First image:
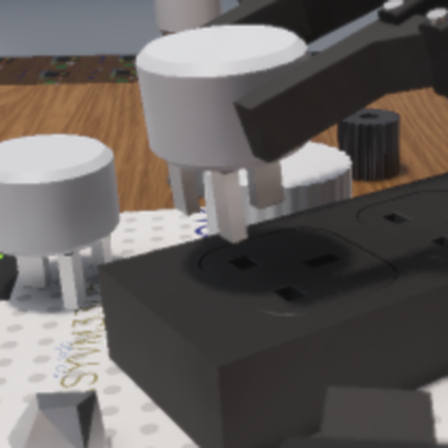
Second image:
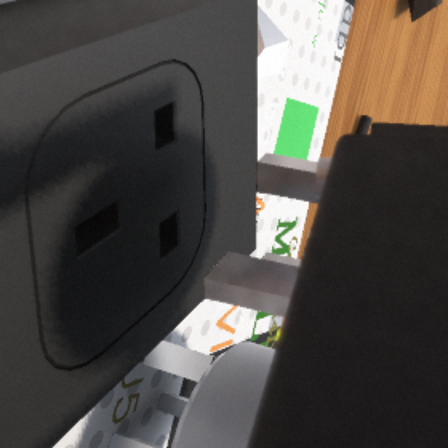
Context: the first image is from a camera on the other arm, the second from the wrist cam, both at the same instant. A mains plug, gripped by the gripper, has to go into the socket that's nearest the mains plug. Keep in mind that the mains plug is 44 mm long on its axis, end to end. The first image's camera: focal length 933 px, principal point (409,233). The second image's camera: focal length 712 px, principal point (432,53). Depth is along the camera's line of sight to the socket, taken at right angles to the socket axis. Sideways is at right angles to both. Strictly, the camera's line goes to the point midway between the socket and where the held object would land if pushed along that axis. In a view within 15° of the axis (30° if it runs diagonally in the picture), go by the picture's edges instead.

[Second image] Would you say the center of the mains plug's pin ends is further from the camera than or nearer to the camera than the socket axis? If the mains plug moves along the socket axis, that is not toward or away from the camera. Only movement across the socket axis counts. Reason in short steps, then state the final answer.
The second image: tip at (235,249), socket at (132,206)
The first image: tip at (242,212), socket at (297,267)
Let g be the gap along the axis, d the offset away from the second image's camera, and s the offset downward in the second image
s ≈ 2.5 mm
In the second image it looks 19.2 mm out along the axis: 0.82 g + 0.57 d - 0.01 s = 19.2
In the first image it looks -13.3 mm across the axis (right is positive): -1.0 d + 0.07 s = -13.3
Solving: g = 14.1 mm, d = 13.5 mm
Answer: Further
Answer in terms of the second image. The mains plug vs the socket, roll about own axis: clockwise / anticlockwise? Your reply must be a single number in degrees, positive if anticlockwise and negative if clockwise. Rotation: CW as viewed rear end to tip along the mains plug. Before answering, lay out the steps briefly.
Across its tip, its midline runs from (234,180) to (236,314)
Matched to the socket, that would run from (235,179) to (236,315)
So it's rolled about 1° anticlockwise
Answer: +1
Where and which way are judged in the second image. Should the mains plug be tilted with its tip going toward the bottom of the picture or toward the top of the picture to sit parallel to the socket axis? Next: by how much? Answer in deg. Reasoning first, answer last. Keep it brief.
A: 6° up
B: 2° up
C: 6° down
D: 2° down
Tip at (235,249)
10 mm back along its center line: (287,260)
If it were straight, that would be at (285,262)
The difference has a component of 2.5 px toward the top of the picture
At about 5.96 px/mm, that's 2.5 / 5.96 = 0.4 mm
Its rear end leans asin(0.4 / 10) = 2° that way, so its tip points toward the bottom of the picture
Answer: B
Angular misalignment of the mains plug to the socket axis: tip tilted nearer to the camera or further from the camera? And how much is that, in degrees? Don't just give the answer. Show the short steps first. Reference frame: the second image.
If it were straight, the mains plug would be seen about 63° from end-on
It's seen about 67° from end-on
Its rear end leans 67 - 63 = 4° further from the camera, so its tip points nearer to the camera
Answer: 4° nearer
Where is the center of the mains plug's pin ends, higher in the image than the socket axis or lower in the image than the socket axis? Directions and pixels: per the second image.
Lower
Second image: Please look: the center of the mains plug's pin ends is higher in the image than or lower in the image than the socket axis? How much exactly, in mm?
2.5 mm lower
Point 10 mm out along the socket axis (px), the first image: (296,231)
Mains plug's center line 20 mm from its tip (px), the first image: (233,138)
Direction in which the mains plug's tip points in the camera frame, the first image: [0.04, 0.90, 0.43]
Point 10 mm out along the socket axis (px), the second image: (182,219)
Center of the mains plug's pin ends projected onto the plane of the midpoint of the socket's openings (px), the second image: (169,232)
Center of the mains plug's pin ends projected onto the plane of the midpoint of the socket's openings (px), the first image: (245,263)
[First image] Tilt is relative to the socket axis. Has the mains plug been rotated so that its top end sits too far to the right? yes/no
no
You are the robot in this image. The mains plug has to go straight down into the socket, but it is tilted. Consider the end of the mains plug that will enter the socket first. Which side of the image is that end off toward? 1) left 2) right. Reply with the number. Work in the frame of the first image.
2
